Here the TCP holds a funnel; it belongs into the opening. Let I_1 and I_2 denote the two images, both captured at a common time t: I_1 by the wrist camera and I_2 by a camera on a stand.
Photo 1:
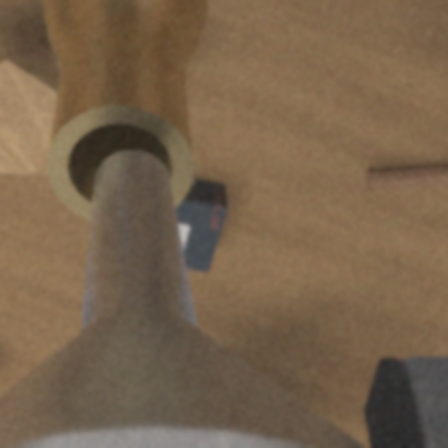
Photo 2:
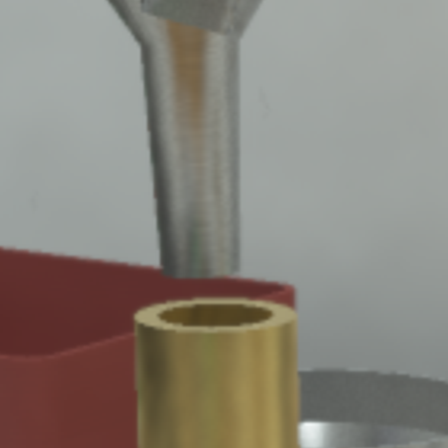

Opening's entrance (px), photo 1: (119, 168)
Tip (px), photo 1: (132, 182)
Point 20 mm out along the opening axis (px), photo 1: (116, 258)
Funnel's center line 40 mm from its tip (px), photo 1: (142, 408)
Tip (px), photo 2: (201, 272)
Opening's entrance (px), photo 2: (215, 315)
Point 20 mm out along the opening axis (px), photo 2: (211, 173)
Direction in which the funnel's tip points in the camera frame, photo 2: [0.06, 1.00, 0.06]
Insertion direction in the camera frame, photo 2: [0.04, 1.00, 0.09]
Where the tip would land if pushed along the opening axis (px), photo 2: (202, 312)
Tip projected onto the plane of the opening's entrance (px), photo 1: (132, 159)

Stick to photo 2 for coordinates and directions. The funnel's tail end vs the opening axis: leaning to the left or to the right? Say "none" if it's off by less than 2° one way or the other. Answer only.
none

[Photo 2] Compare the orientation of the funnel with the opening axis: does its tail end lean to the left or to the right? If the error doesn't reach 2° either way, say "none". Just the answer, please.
none

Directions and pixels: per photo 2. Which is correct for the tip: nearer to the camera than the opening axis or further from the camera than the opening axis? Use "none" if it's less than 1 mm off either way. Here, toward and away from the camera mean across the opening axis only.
Further

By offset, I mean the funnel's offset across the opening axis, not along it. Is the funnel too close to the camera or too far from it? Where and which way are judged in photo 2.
Too far

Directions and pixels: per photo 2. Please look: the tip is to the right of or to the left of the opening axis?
Left

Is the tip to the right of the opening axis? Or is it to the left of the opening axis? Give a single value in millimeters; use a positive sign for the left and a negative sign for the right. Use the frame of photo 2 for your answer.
2

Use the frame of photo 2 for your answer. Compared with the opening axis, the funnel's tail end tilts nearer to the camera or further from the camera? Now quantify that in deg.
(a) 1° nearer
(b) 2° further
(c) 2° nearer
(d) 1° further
b

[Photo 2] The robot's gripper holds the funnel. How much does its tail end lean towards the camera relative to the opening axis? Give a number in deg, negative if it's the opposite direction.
-2

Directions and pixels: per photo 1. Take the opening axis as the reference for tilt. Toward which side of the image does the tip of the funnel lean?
Left

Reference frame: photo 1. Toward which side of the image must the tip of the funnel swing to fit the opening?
Right
